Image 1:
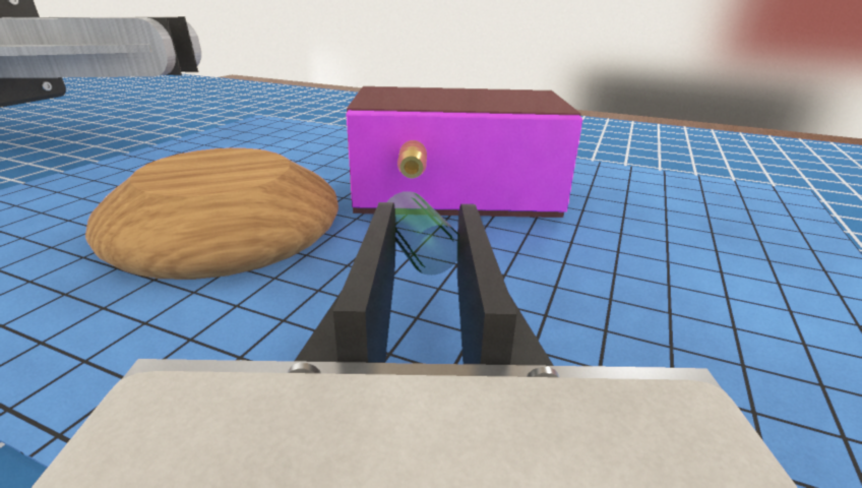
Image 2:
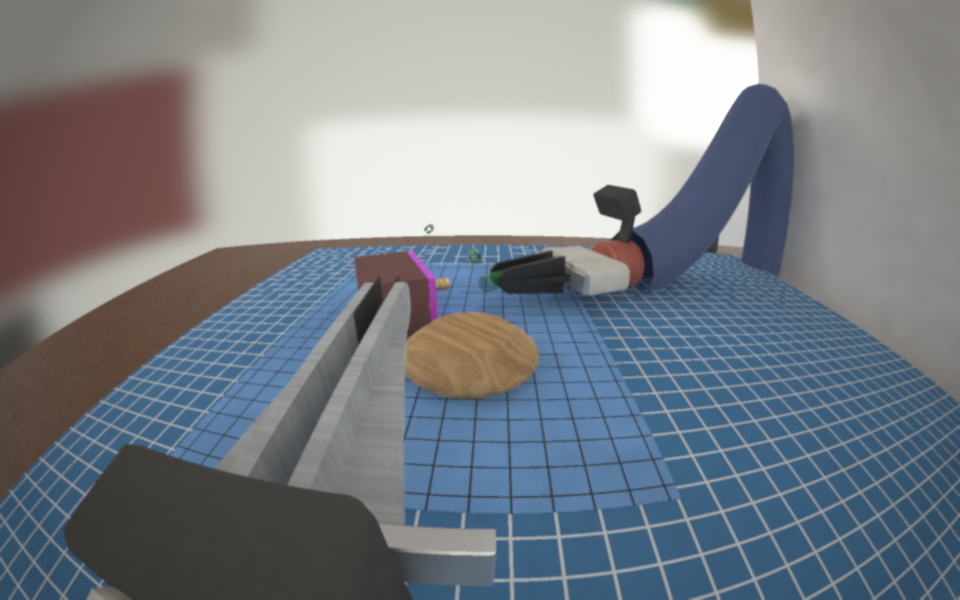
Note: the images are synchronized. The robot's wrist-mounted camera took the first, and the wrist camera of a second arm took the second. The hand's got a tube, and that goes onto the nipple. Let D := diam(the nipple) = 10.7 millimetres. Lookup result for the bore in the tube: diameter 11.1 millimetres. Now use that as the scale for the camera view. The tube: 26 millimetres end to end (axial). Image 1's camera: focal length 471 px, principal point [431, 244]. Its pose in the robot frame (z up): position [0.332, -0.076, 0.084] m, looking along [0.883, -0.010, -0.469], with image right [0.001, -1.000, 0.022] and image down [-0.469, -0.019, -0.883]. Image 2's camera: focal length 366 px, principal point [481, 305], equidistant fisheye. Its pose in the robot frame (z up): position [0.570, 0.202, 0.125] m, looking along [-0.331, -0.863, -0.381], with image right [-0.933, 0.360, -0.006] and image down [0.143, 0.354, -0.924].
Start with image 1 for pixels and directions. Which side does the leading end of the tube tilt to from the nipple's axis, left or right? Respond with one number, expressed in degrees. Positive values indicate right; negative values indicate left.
-21.1
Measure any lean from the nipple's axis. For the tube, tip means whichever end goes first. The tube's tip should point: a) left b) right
b
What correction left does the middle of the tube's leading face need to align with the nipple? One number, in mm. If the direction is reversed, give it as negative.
0
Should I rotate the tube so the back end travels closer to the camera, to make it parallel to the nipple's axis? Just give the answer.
no
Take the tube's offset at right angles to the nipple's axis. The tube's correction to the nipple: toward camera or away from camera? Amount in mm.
Toward camera, 4 mm.
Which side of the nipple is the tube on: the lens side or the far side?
the far side
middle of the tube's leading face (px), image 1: [404, 213]
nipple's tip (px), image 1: [411, 167]
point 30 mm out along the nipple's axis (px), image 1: [407, 199]
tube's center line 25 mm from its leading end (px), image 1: [435, 249]
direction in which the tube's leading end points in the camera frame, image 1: [-0.36, -0.42, 0.83]
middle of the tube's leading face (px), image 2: [484, 284]
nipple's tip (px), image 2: [448, 283]
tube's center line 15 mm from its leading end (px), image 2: [496, 280]
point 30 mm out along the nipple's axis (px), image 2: [482, 279]
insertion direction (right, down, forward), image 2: [-0.93, 0.14, -0.33]
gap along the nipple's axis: 31 mm
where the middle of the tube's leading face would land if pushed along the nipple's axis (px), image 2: [449, 289]
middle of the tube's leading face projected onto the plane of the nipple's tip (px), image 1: [408, 178]
